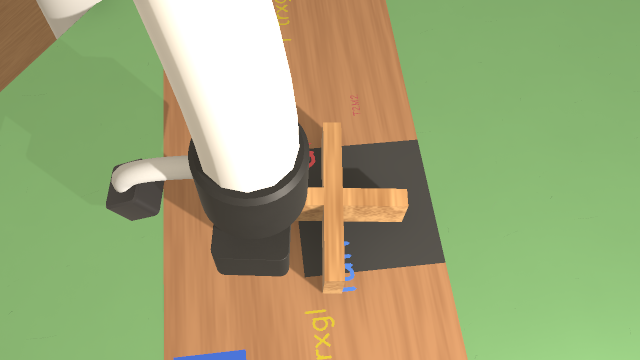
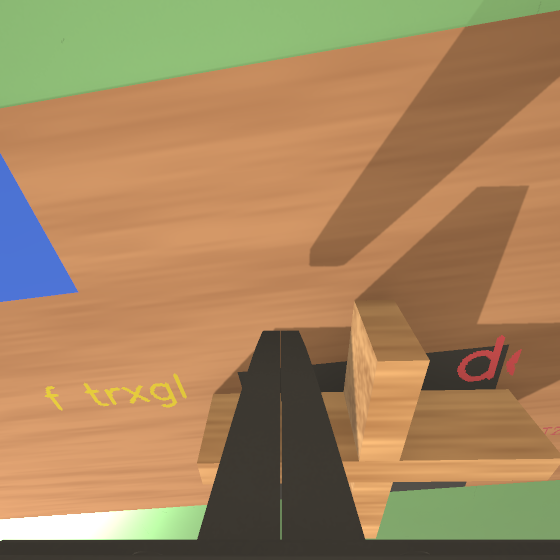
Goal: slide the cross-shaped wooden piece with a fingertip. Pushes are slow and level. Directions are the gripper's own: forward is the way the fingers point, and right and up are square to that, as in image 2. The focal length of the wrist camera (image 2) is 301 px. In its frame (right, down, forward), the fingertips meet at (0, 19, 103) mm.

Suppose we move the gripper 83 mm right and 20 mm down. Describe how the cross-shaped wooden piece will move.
It slides, and turns clockwise by about 45° (seen from above).
